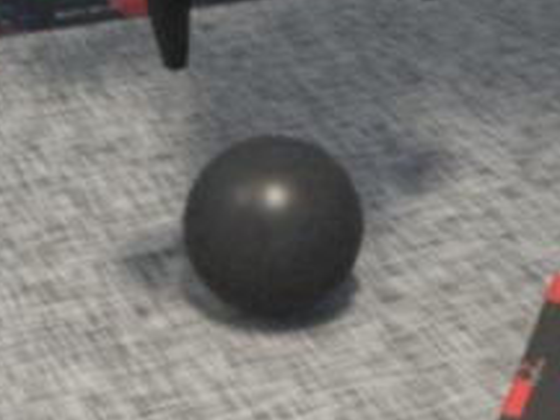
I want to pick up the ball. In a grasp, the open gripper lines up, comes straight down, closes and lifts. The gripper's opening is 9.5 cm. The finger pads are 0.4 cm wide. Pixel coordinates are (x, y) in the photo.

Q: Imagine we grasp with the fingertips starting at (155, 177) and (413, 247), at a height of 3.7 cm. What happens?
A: It's held firmly, and lifts cleanly.
